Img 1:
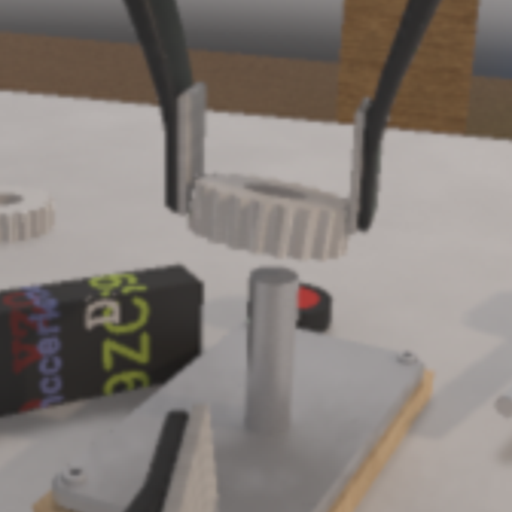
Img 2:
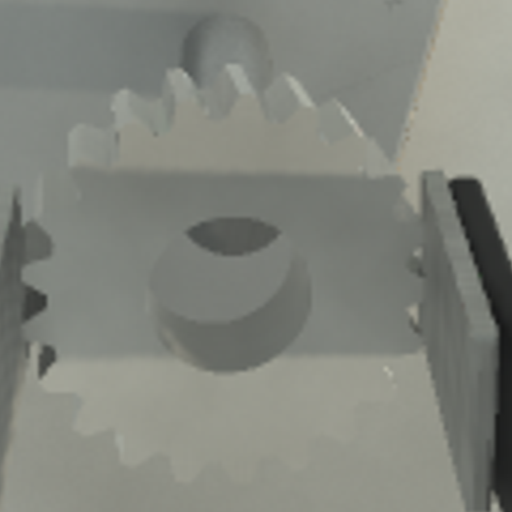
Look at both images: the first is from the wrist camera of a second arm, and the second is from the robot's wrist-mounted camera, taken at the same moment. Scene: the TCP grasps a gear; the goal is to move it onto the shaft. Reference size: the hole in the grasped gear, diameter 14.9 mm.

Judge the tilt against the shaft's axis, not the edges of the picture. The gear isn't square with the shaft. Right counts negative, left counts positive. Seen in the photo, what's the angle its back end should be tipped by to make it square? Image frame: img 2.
6°

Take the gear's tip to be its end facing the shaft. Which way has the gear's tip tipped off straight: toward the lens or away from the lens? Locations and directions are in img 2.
Away from the lens, by 9°.

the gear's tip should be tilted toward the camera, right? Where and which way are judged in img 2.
yes

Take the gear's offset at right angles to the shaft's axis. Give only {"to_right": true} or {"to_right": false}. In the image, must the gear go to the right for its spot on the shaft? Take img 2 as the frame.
{"to_right": true}

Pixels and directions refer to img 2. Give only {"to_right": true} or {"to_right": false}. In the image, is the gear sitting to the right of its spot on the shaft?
{"to_right": false}

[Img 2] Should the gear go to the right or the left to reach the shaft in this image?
The right
